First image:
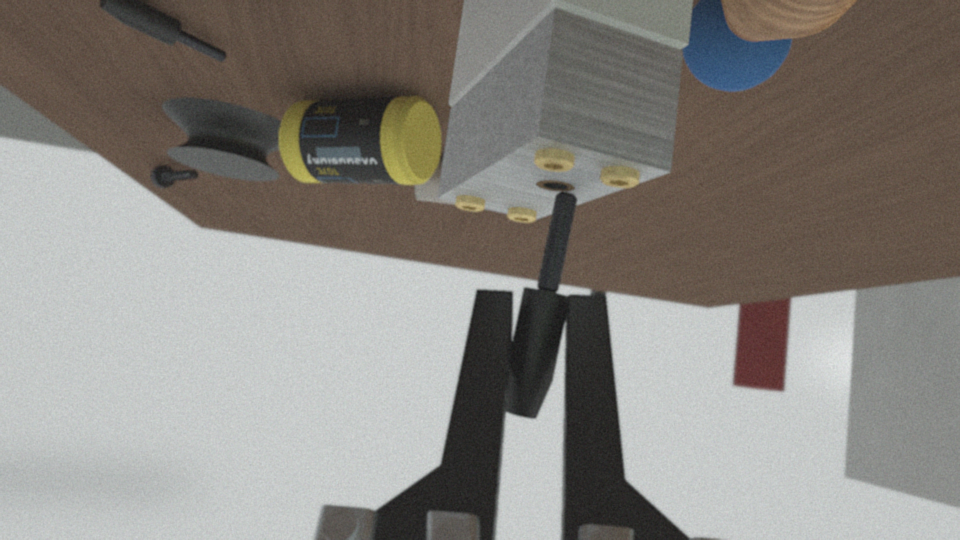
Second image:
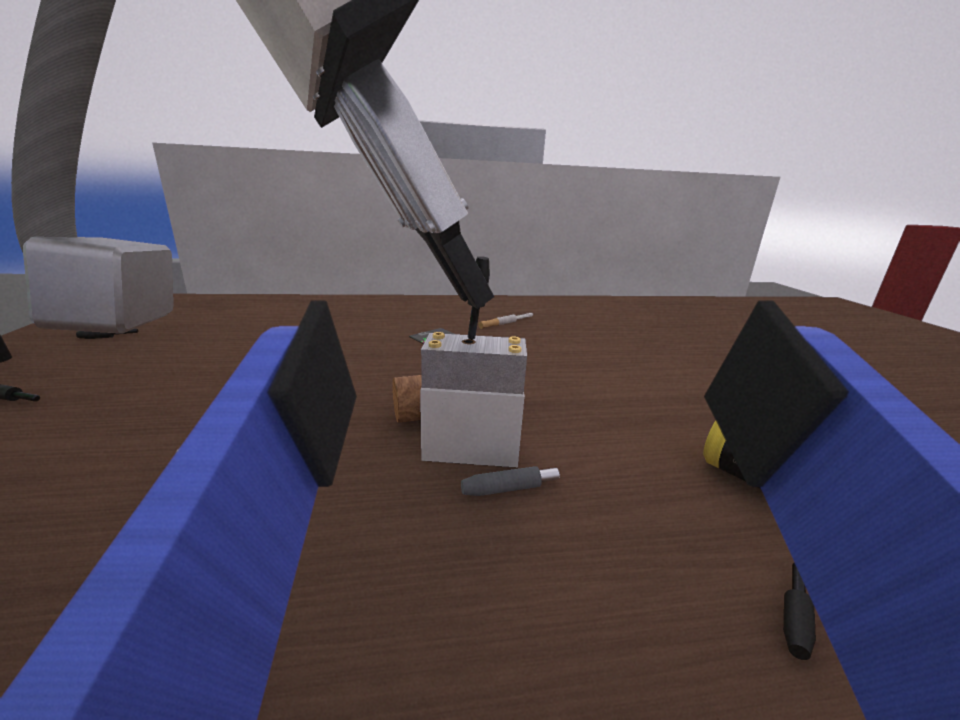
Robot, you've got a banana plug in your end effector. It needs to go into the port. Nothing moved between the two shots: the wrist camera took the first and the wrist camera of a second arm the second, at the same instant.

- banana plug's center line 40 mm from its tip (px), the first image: (521, 413)
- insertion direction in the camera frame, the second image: [-0.04, 0.92, 0.39]
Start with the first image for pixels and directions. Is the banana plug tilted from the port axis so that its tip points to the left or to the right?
right
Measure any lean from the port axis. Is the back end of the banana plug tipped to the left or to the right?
left
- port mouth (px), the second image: (468, 341)
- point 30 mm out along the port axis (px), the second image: (470, 280)
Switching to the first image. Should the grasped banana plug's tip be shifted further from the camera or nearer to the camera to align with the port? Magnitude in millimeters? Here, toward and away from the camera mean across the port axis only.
nearer, 2.2 mm
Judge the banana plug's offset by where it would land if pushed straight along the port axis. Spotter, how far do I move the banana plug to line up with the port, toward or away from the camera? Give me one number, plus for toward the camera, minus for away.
+2.2 mm
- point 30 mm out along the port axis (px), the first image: (534, 355)
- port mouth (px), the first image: (555, 185)
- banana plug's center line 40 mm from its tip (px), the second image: (483, 258)
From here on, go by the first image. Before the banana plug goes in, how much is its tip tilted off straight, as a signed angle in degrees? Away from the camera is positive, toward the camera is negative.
-4°
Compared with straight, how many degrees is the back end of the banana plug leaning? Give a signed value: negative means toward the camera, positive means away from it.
+4°
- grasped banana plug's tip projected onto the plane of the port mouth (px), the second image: (471, 339)
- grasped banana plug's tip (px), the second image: (471, 338)
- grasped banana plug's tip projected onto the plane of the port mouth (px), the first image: (567, 190)
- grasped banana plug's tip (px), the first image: (567, 193)
